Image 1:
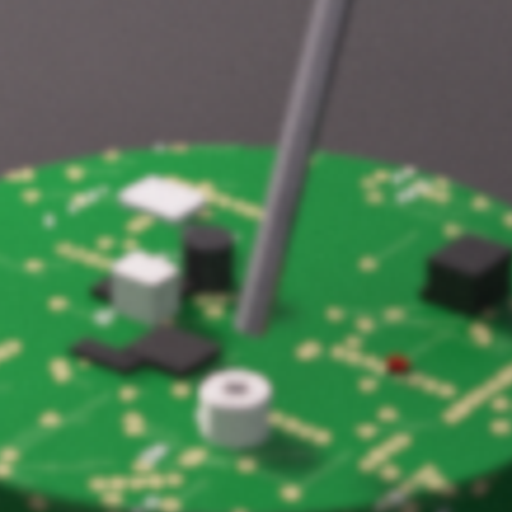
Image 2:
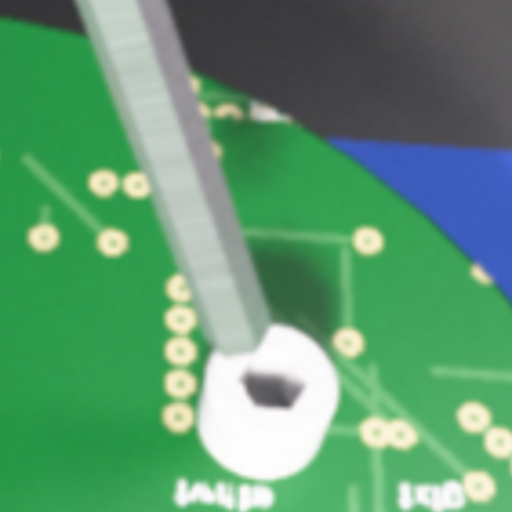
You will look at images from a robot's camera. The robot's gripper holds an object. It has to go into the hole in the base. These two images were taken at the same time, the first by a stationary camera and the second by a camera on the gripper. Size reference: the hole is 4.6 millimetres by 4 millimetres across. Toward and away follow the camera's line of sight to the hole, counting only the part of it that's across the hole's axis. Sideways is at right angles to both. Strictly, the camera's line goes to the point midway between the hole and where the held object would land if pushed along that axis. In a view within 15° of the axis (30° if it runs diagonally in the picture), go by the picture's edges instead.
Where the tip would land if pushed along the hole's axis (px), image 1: [249, 378]
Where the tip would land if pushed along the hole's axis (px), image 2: [226, 379]
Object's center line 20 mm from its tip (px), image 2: [174, 150]
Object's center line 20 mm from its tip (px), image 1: [289, 180]
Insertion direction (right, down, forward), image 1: [-0.02, 0.81, 0.59]
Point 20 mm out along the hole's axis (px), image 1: [238, 245]
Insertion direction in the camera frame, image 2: [0.02, 0.54, 0.84]
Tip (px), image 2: [239, 333]
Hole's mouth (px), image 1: [236, 388]
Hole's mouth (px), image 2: [272, 379]
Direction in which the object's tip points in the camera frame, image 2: [0.31, 0.59, 0.75]
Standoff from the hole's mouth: 0.0067 m
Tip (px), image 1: [250, 332]
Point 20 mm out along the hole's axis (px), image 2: [321, 228]

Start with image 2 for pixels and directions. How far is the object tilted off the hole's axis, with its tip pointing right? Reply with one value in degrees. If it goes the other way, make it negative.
18
